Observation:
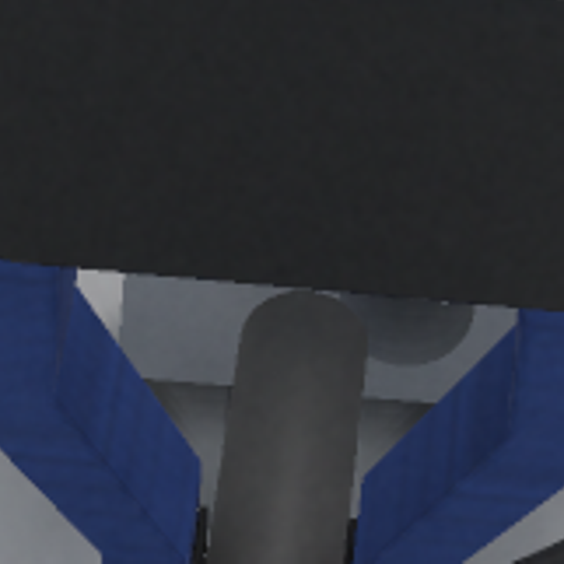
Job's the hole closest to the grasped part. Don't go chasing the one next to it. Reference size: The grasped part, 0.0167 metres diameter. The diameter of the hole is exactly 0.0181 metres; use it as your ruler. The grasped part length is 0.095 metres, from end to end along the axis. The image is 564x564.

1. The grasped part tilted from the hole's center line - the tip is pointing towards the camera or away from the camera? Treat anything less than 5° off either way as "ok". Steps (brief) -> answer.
If it were straight, the grasped part would be seen about 26° from end-on
It's seen about 33° from end-on
Its rear end leans 33 - 26 = 7° away from the camera, so its tip points towards the camera
So: towards
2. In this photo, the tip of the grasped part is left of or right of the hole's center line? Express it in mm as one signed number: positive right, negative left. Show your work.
Tip at (304, 340), hole at (406, 305)
Gap along the axis ≈ 13.1 mm
Pushed straight in, it lands at (310, 297)
Its miss has a component of 96.2 px left
Scale that way ≈ 7.54 px/mm
Offset = 96.2 / 7.54 = 12.8 mm
So: -12.8
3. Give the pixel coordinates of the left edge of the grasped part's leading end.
(248, 334)
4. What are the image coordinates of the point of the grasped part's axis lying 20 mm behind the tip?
(293, 426)
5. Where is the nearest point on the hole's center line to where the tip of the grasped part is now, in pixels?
(402, 348)
